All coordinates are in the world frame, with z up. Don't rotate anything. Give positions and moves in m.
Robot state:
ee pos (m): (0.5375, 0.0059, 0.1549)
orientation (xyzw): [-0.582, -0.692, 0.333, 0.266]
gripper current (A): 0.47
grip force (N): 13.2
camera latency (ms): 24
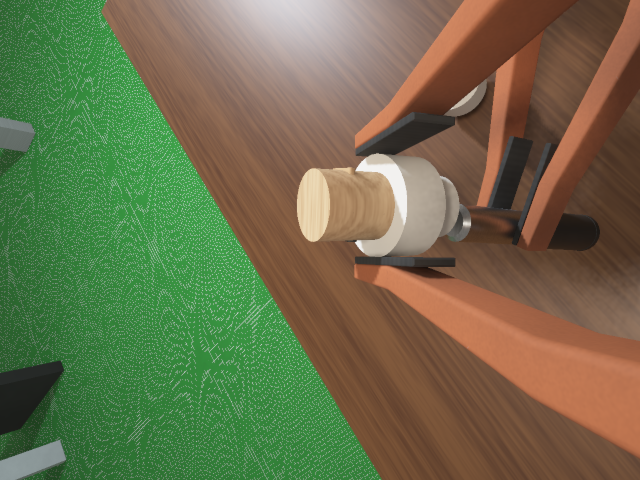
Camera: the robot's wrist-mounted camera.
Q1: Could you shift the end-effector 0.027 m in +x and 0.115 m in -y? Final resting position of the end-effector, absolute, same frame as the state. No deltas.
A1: (0.5645, -0.1091, 0.1549)
